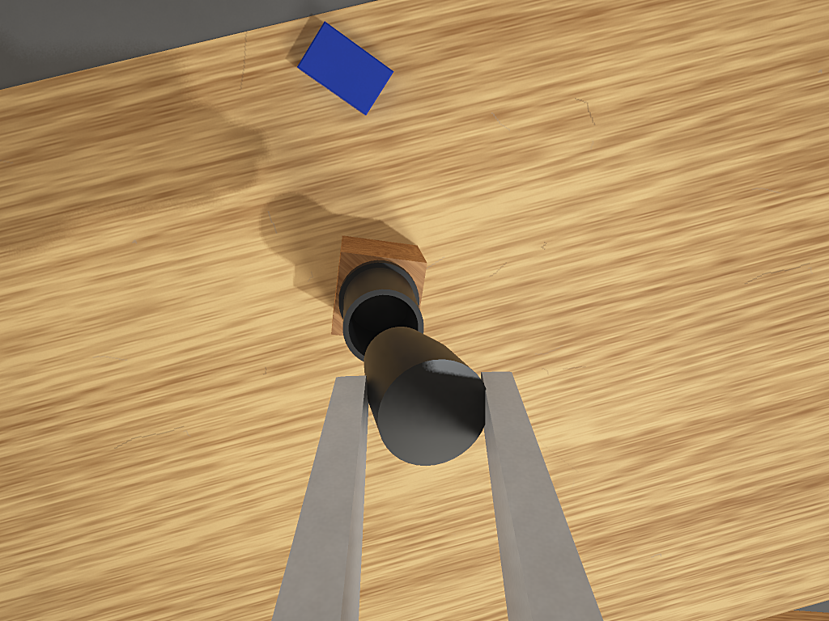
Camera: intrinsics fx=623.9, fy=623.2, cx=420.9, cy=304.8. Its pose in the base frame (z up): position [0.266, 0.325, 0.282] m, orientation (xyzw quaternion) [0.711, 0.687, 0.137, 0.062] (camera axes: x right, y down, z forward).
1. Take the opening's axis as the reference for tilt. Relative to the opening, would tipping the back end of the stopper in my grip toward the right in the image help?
No
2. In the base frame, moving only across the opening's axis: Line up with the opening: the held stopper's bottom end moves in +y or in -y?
-y
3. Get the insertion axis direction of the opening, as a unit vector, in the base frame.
[0.00, 0.00, -1.00]
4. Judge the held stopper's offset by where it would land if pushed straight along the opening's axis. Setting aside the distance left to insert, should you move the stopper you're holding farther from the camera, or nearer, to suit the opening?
Farther
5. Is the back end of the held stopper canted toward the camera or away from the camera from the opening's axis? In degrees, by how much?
Away, 2°
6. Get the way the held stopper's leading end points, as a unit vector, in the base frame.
[-0.01, -0.17, -0.99]
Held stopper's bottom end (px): (398, 359)
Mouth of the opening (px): (383, 328)
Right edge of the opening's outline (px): (417, 322)
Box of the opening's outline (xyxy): [348, 294, 418, 361]
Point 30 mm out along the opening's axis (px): (388, 359)
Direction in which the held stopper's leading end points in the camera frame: [-0.28, -0.28, 0.92]
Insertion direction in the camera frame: [-0.11, -0.28, 0.95]
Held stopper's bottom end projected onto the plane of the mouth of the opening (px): (387, 306)
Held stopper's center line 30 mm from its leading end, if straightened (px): (408, 408)
